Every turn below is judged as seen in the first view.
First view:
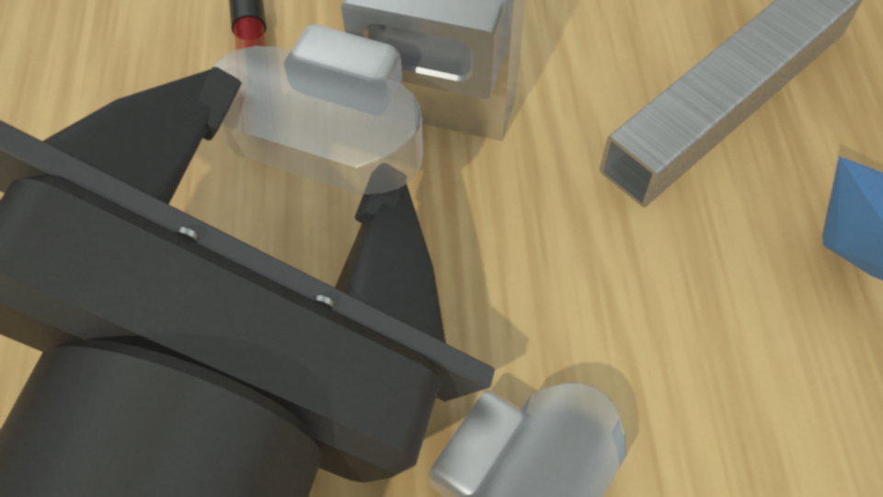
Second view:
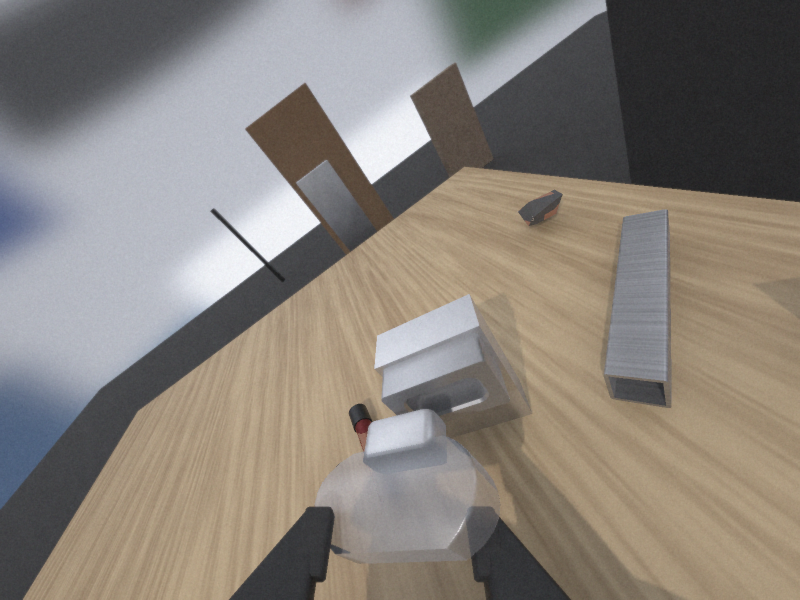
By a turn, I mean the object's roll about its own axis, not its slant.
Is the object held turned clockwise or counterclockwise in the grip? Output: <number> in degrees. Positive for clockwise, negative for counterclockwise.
-31
